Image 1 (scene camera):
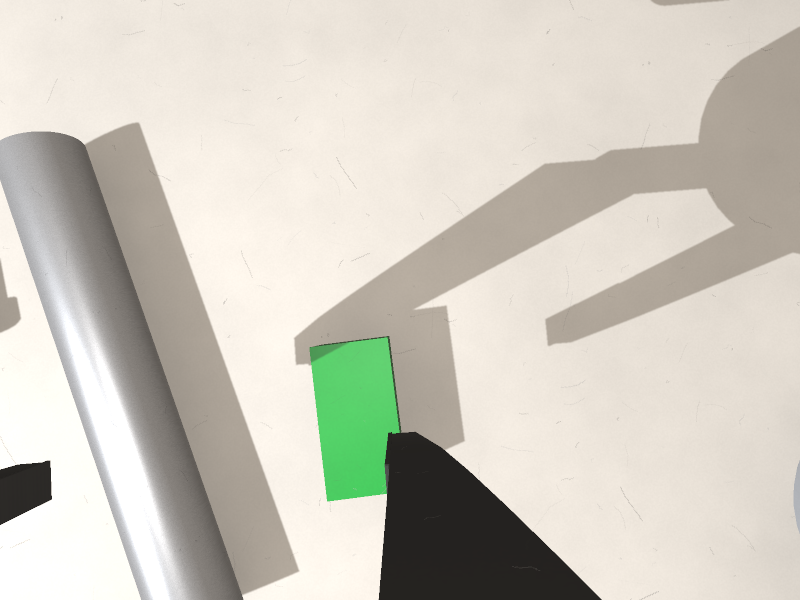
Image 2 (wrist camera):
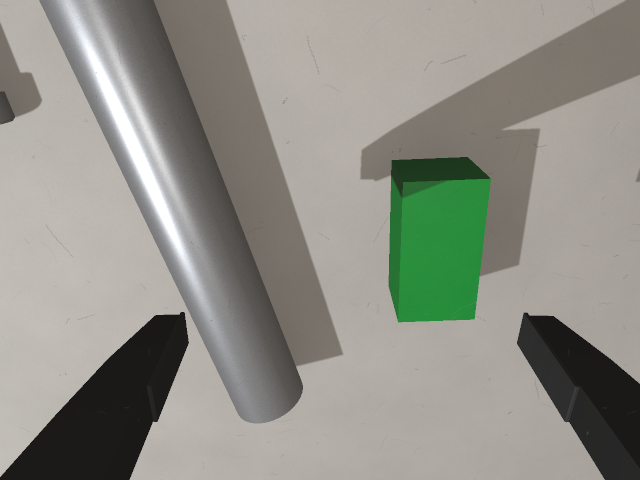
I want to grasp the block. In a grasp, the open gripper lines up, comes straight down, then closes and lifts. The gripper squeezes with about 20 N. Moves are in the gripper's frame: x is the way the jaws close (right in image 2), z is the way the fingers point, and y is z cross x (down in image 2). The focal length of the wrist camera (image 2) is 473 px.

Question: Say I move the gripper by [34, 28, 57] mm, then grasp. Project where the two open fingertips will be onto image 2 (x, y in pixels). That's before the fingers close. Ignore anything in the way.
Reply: [315, 300] and [536, 301]

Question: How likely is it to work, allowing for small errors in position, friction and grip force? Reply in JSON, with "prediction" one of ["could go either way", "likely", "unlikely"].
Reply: {"prediction": "could go either way"}

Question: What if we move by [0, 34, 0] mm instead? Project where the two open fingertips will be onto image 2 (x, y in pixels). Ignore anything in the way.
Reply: [200, 421] and [498, 421]

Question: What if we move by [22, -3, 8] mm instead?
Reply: [270, 300] and [587, 301]

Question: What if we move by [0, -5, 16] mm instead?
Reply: [198, 281] and [502, 282]

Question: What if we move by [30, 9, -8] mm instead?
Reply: [297, 374] and [638, 375]
